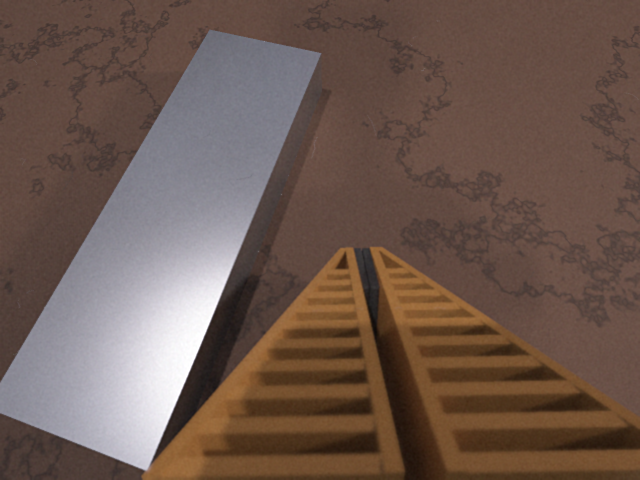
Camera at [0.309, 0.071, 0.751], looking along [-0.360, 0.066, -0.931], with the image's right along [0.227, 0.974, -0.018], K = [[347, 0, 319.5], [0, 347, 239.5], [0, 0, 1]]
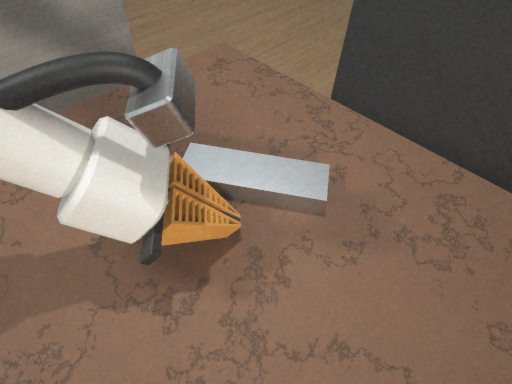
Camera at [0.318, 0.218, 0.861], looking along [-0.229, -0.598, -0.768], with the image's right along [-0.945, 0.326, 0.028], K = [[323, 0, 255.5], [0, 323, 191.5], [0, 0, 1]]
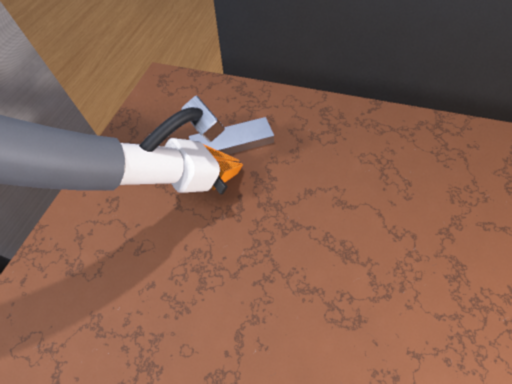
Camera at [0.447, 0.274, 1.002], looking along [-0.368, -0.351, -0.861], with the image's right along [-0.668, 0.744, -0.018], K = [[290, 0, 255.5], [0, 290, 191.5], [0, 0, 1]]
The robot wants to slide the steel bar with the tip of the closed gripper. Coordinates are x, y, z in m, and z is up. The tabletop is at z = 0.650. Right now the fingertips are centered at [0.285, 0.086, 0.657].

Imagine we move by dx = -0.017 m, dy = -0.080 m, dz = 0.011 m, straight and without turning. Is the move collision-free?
No
